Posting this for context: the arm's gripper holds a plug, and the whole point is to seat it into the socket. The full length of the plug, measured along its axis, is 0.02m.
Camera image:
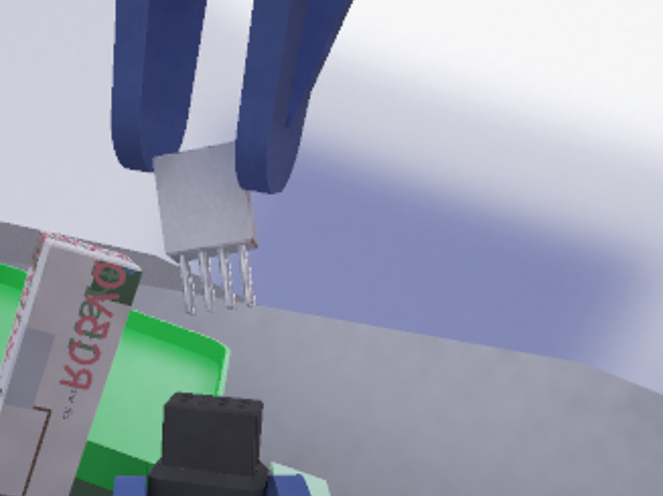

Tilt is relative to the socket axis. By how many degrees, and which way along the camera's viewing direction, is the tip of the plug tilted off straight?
15° toward the camera
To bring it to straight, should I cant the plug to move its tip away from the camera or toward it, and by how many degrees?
Tip away from the camera, 15°
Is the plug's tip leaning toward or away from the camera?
It's leaning toward the camera.
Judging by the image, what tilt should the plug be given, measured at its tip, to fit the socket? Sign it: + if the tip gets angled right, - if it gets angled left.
-12°
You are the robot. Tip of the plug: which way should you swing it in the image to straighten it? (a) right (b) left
b
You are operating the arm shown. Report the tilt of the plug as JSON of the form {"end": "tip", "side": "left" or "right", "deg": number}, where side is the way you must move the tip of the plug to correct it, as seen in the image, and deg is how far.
{"end": "tip", "side": "left", "deg": 12}
